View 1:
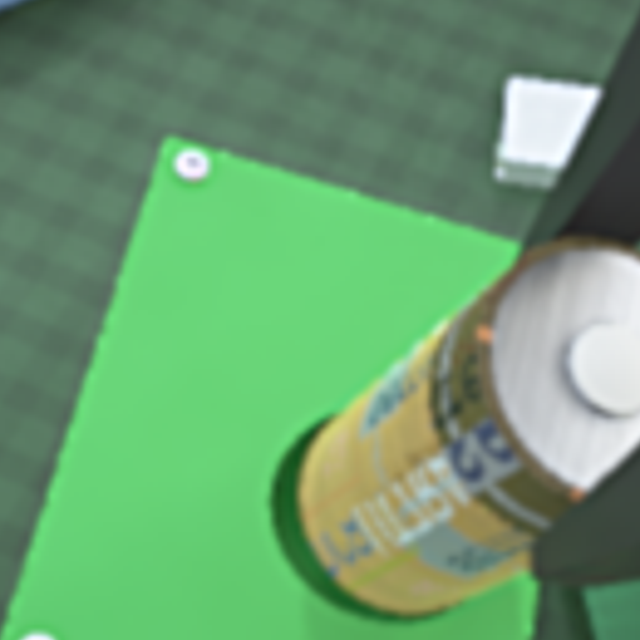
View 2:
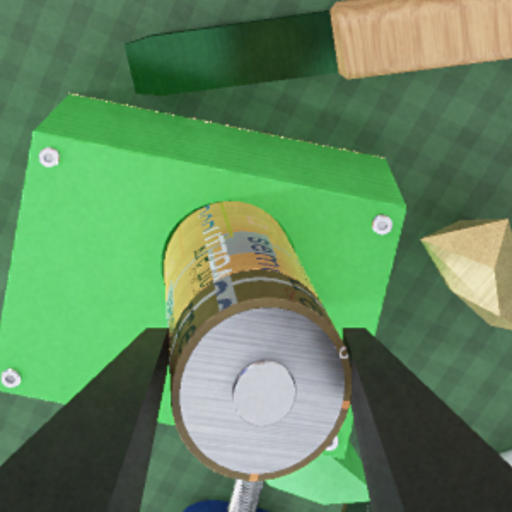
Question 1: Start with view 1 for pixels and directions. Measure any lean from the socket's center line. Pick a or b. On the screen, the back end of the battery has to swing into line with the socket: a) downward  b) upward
b
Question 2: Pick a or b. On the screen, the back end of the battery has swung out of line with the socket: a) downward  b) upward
a
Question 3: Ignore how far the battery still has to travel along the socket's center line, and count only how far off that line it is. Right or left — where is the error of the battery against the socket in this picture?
Right
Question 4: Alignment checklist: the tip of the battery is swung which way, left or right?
left
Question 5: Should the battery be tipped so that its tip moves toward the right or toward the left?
Its tip should move toward the right.
